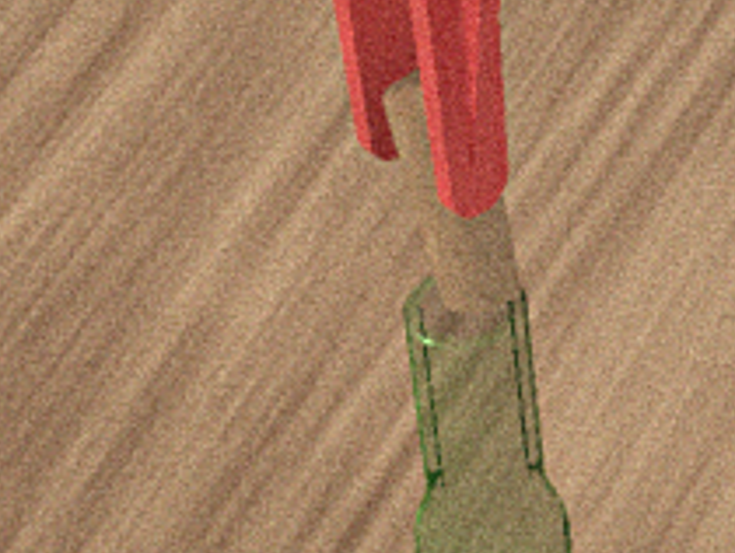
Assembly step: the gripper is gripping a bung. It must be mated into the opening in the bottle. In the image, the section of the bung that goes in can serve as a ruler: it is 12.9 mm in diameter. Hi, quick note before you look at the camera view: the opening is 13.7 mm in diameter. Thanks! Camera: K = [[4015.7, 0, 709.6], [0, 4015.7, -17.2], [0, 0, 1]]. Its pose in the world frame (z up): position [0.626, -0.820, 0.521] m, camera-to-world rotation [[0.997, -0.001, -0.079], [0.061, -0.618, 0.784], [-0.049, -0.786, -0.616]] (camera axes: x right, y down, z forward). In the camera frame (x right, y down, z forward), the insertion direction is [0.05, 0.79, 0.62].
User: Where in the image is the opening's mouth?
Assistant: (465, 305)
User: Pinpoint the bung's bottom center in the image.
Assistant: (481, 290)
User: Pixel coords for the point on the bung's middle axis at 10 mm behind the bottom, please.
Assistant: (467, 234)
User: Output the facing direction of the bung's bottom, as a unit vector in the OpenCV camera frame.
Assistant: [0.18, 0.85, 0.50]
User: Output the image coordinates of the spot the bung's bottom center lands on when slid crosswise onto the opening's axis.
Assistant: (464, 298)
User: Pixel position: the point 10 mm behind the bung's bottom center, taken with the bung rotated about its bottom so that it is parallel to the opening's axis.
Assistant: (475, 238)
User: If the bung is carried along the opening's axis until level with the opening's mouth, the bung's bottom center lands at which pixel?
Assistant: (482, 296)
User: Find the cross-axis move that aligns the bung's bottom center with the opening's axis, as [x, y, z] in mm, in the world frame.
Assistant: [-2.3, -1.9, 0.0]
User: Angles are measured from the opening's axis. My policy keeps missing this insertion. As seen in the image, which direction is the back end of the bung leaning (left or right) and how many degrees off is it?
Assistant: Left, 7 degrees
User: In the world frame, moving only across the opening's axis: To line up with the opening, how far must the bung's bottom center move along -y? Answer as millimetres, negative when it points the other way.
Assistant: 1.9
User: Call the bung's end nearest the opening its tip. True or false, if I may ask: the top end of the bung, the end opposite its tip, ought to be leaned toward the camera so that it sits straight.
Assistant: True
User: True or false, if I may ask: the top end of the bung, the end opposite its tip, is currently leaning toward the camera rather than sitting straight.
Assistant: False
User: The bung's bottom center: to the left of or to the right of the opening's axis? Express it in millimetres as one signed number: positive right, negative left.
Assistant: 2.6
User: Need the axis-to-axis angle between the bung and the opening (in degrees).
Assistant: 11
